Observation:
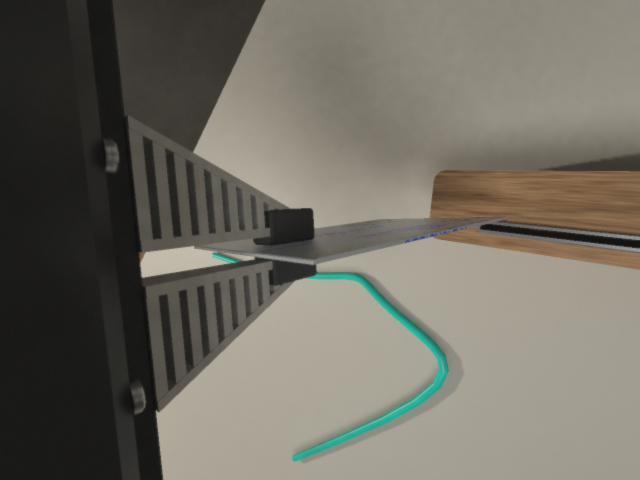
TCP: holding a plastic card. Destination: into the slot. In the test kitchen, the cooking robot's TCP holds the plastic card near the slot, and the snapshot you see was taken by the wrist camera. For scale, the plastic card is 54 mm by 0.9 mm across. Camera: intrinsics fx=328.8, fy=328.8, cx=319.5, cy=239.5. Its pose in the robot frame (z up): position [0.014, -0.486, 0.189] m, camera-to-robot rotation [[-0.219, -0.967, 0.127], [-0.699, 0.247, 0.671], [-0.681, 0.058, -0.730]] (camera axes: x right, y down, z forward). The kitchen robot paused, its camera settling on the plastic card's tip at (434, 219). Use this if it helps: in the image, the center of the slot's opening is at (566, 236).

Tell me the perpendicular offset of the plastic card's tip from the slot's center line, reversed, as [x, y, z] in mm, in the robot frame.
[-17.7, -38.2, 0.0]
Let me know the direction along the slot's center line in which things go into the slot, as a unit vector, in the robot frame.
[0.00, 0.00, -1.00]
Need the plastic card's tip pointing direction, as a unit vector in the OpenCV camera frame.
[0.75, -0.13, 0.65]
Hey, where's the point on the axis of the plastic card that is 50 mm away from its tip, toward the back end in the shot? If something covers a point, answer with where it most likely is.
(346, 234)
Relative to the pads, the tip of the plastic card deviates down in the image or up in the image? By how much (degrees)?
Up, 2 degrees
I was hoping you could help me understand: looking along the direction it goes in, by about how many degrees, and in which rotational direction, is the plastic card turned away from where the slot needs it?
7° counterclockwise
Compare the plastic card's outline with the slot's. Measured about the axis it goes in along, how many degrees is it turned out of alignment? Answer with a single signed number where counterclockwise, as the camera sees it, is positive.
+7 degrees
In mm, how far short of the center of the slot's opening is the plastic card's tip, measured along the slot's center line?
Hard to tell when looking along the axis: about 0 to 15 mm. A look from the side would settle it.
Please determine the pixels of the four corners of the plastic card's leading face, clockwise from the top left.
(382, 219), (503, 216), (503, 219), (382, 221)
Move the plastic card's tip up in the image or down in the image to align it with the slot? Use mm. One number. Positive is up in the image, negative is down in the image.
-5
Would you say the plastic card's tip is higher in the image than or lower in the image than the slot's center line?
Higher
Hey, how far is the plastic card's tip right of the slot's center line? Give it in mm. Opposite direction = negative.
-42
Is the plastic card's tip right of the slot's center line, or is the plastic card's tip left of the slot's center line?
Left
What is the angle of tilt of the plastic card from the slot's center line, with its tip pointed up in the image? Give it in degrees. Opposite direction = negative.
5
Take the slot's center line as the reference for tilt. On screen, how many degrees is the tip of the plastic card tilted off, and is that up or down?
5°, up
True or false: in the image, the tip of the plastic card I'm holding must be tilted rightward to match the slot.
False
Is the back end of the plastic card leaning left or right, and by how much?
Left, 6°
